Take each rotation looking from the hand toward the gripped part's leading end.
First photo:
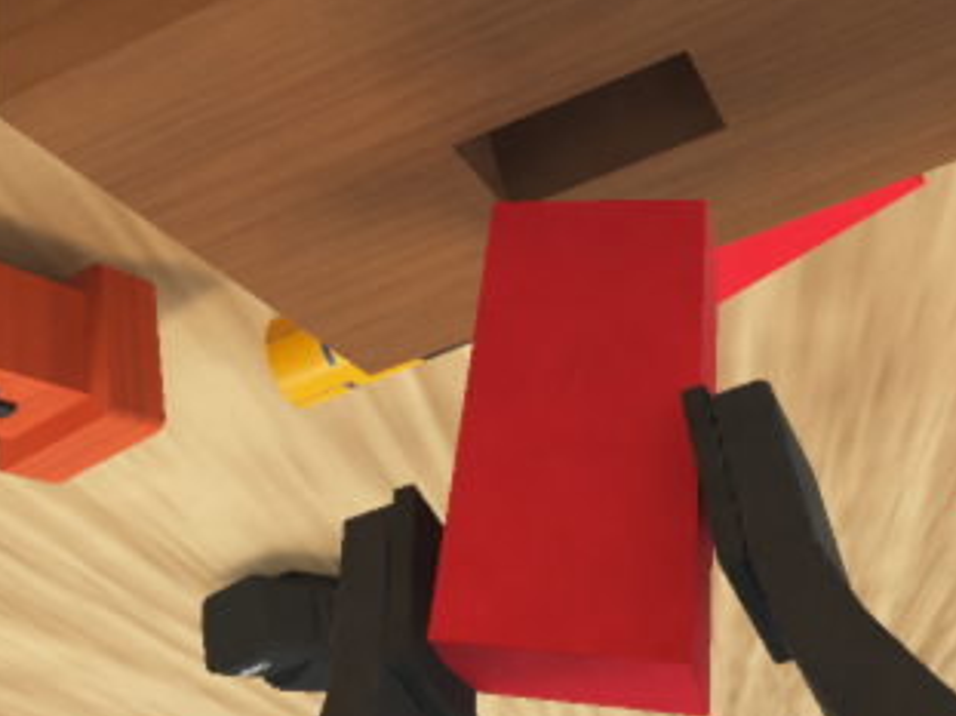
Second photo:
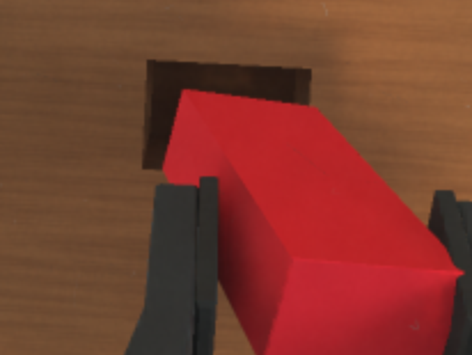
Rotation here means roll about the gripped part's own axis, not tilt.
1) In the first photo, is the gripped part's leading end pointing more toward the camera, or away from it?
away

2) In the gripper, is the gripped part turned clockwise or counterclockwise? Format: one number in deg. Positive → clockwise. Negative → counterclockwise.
12

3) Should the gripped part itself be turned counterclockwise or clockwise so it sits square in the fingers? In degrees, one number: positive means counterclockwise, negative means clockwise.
12
